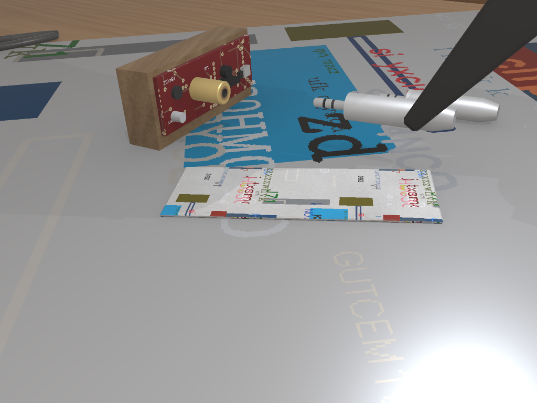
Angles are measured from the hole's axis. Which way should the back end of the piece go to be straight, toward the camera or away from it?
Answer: Toward the camera, by 3°.

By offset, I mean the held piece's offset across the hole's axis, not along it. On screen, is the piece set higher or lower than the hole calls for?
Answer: higher
